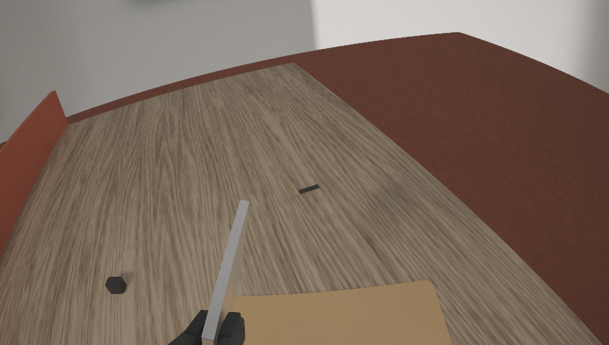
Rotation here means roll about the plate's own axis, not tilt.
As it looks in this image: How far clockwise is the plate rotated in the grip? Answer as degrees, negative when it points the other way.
11.4
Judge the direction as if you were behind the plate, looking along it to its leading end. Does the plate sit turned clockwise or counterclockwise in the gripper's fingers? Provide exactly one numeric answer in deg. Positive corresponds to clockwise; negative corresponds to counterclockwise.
11.4
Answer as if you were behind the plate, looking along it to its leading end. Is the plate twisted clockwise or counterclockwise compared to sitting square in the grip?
clockwise
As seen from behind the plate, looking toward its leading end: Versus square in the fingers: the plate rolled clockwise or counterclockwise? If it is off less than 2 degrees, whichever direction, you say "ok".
clockwise
